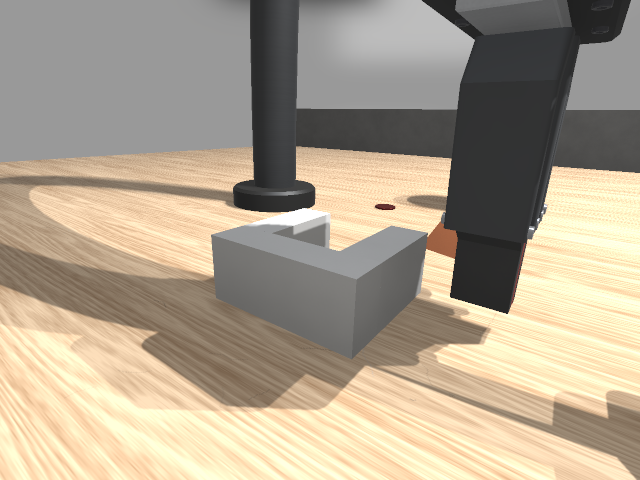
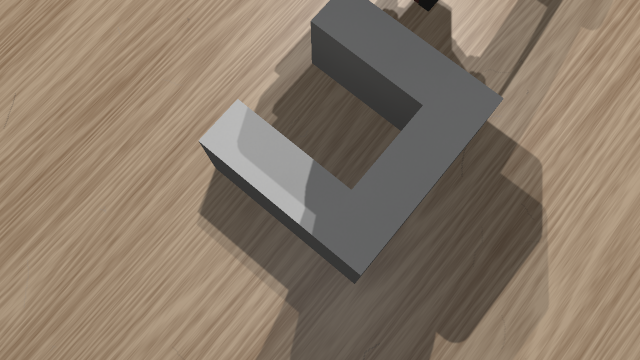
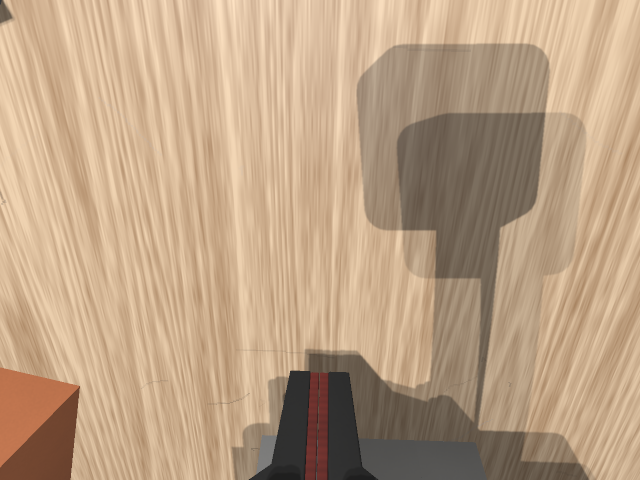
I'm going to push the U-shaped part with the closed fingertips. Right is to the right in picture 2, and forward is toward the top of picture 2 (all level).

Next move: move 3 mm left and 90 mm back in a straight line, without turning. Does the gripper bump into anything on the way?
Yes
